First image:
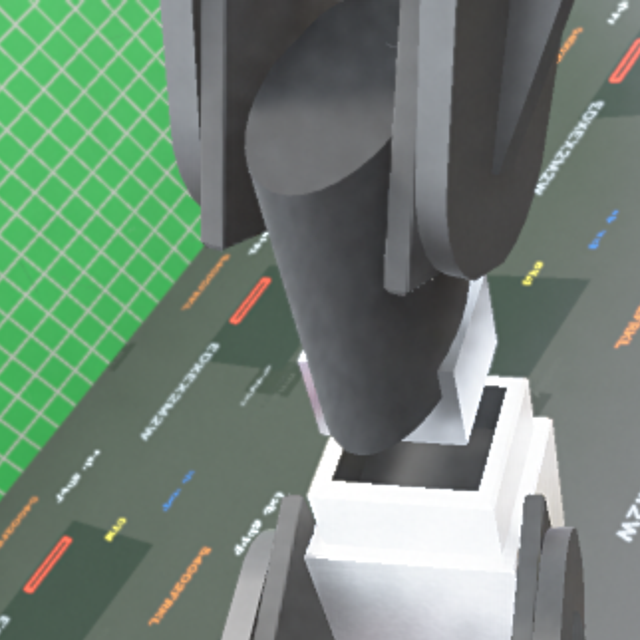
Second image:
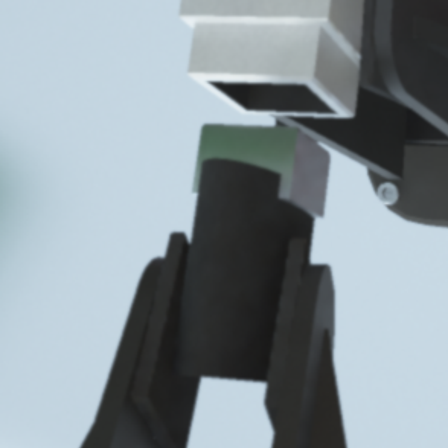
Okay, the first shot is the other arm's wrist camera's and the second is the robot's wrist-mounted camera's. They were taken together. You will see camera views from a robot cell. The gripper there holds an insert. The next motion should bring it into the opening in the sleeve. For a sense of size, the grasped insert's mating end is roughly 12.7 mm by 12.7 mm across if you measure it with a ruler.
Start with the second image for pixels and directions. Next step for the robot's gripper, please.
It's lined up and straight, so push it straight in.

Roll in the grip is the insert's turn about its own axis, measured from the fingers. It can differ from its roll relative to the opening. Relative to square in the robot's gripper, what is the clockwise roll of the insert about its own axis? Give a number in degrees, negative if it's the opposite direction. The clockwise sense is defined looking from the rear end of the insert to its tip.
-11

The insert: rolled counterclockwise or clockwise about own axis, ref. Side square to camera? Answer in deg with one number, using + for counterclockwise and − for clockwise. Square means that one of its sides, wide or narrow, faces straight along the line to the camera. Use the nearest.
+24

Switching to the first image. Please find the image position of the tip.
(412,391)

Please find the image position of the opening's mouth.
(421,432)

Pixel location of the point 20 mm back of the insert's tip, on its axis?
(371,208)

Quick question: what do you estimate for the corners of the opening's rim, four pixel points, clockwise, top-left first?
(369,376), (507,386), (478,492), (330,481)

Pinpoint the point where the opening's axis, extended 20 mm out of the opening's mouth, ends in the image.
(383,261)

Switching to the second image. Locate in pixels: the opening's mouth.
(274,98)

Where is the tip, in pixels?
(269,137)

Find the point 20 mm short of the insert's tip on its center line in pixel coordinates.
(248,291)

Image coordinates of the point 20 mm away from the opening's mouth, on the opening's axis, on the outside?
(254,249)

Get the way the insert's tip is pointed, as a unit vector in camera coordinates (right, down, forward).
[0.09, -0.98, 0.18]

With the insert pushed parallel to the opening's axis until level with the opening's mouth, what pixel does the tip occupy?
(274,98)

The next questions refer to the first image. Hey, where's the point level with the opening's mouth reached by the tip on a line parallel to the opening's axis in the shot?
(421,432)

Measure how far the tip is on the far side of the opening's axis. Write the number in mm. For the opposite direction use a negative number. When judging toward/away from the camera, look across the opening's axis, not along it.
0.0
